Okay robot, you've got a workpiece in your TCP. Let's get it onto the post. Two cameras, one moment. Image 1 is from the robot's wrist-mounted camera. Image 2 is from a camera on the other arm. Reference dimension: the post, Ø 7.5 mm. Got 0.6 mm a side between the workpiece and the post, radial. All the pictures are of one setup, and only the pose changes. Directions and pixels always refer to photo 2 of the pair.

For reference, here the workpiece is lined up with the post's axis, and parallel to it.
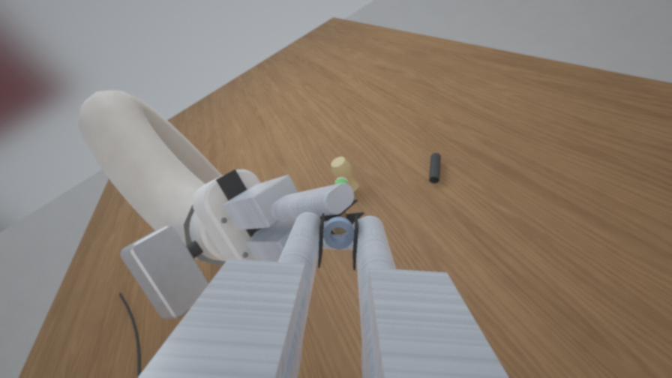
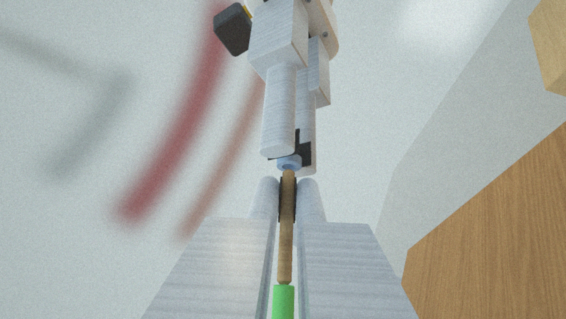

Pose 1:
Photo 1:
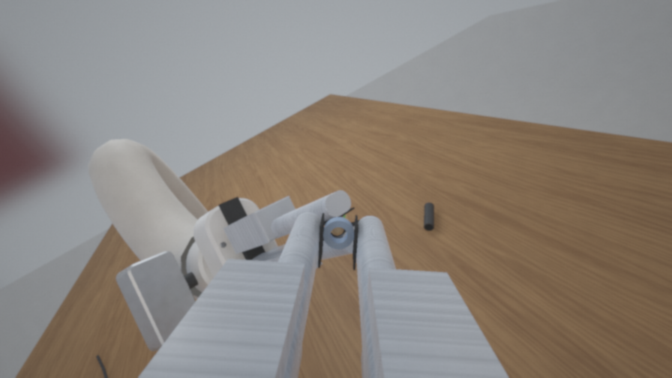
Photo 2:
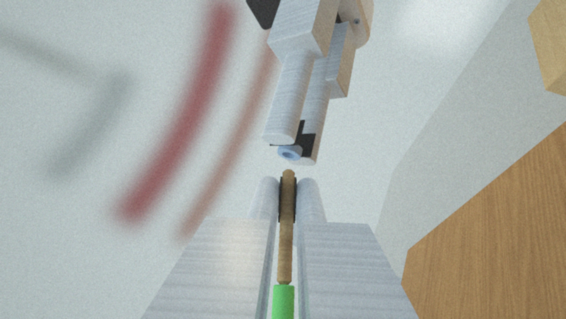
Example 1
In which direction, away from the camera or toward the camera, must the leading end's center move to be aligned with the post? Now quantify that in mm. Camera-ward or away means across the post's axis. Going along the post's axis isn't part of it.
toward, 1.3 mm
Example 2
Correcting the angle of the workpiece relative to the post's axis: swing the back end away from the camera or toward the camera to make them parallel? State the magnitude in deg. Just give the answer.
away, 5°
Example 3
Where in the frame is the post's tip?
(288, 170)
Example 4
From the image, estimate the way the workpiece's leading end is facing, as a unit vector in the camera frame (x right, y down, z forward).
[-0.26, 0.89, -0.38]
